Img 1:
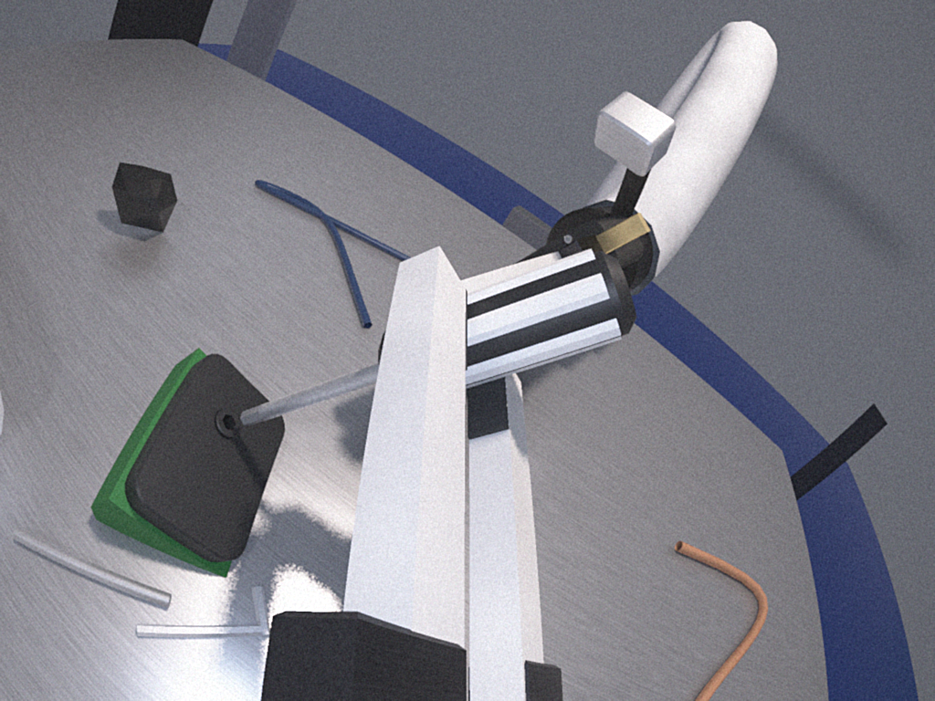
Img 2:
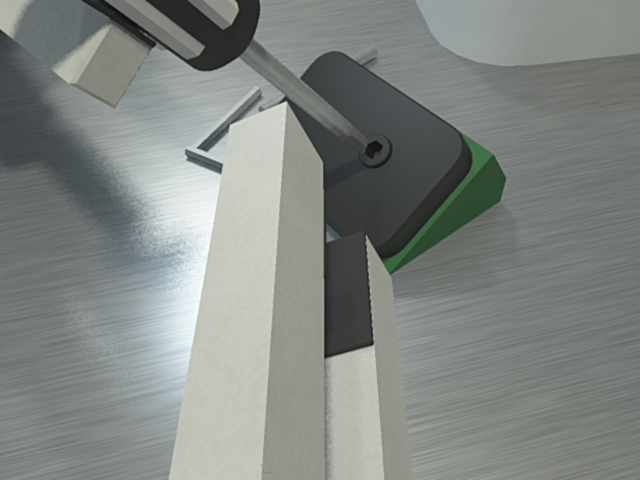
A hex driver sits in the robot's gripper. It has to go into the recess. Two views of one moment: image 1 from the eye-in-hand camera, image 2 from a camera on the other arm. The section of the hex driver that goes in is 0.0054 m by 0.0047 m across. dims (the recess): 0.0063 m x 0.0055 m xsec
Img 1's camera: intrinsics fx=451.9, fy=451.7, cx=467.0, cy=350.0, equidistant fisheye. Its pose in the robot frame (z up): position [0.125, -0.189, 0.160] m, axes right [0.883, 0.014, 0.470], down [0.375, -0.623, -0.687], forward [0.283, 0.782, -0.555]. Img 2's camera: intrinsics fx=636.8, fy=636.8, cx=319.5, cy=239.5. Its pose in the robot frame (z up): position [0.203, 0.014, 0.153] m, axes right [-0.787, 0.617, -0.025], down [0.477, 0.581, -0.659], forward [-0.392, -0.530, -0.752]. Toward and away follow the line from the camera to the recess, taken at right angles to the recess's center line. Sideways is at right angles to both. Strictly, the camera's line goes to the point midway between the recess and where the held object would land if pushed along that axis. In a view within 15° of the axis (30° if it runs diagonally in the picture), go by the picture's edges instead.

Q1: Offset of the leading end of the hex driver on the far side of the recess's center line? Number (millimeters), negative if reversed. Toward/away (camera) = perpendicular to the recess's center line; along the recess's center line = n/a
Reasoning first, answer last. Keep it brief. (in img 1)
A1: Img 1: tip at (245, 418), recess at (229, 422)
Img 2: tip at (360, 144), recess at (373, 149)
Let g be the gap along the axis, d the offset away from img 1's camera, and s the offset downward in img 1
s ≈ 1.4 mm
In img 1 it looks 5.7 mm out along the axis: 0.65 g + 0.76 d - 0.01 s = 5.7
In img 2 it looks 3.8 mm out along the axis: 0.56 g - 0.77 d + 0.31 s = 3.8
Solving: g = 7.5 mm, d = 1.1 mm
Final answer: 1.1
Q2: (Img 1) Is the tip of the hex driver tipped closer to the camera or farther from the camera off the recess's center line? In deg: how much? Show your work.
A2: Tip at (245, 418)
50 mm back along its center line: (358, 379)
If it were straight, that would be at (353, 367)
The difference has a component of 0.2 px farther from the camera
At about 1.87 px/mm, that's 0.2 / 1.87 = 0.1 mm
Its rear end leans asin(0.1 / 50) = 0° that way
Final answer: 0 degrees
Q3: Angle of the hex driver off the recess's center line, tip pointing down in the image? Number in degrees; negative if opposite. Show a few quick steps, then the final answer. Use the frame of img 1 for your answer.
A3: Tip at (245, 418)
50 mm back along its center line: (358, 379)
If it were straight, that would be at (353, 367)
The difference has a component of 13.1 px down in the image
At about 3.53 px/mm, that's 13.1 / 3.53 = 3.7 mm
Its rear end leans asin(3.7 / 50) = 4° that way, so its tip points up in the image
Final answer: -4
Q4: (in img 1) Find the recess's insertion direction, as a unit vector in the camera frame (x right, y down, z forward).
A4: [-0.87, 0.37, 0.31]
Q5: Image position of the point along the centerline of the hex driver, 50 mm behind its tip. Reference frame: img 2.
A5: (260, 60)
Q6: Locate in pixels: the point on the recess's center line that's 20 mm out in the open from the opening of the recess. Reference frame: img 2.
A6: (346, 119)
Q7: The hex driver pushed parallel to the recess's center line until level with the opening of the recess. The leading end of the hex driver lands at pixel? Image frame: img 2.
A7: (370, 154)
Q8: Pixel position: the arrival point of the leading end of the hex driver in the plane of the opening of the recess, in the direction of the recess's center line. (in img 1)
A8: (232, 424)
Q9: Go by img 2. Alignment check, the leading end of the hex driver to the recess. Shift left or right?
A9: Right
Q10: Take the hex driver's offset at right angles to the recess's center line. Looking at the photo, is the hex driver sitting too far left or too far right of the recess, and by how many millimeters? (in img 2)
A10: Too far left, 1.8 mm
